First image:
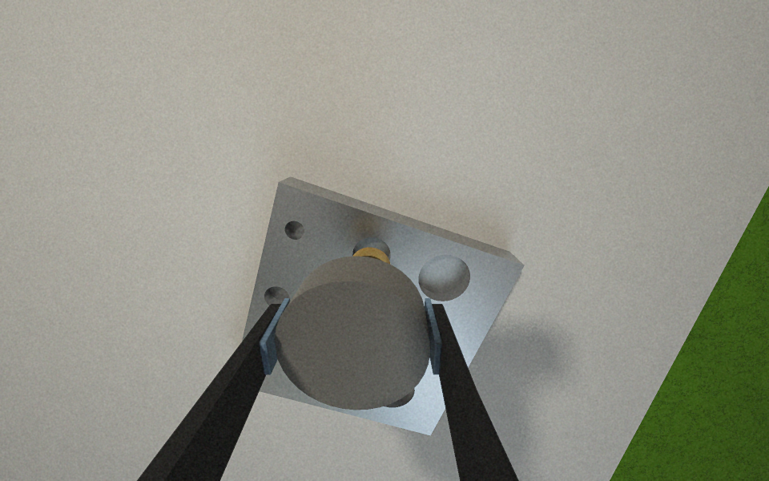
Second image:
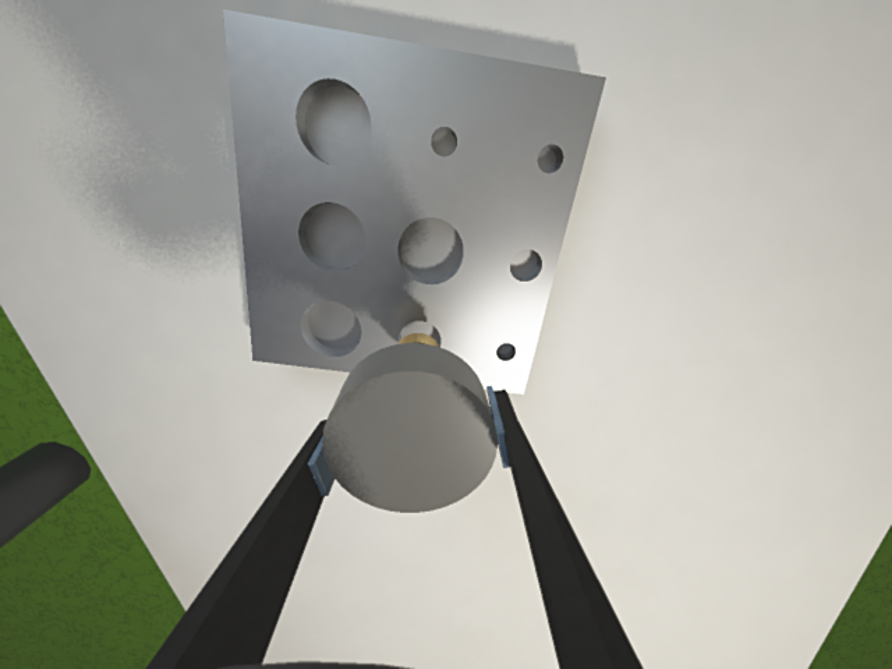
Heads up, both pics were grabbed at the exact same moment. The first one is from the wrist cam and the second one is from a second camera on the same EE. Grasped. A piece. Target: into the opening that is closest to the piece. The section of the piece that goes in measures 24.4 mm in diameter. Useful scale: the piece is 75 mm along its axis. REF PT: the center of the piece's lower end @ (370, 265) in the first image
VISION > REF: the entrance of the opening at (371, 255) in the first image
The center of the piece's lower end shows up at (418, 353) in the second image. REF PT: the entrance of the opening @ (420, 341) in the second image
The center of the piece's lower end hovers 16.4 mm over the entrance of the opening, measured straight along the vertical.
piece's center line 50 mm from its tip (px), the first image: (360, 312)
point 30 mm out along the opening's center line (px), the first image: (369, 275)
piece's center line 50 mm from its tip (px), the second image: (414, 405)
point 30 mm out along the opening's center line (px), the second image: (415, 364)
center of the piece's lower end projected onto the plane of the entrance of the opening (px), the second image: (420, 341)
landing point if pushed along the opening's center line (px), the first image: (371, 255)
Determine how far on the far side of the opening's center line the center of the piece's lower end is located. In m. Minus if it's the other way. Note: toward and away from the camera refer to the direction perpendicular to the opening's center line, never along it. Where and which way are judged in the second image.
0.0001
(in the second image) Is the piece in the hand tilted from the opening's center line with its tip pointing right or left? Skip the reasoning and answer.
left
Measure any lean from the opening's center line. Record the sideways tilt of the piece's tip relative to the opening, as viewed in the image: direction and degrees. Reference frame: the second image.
Left, 2°
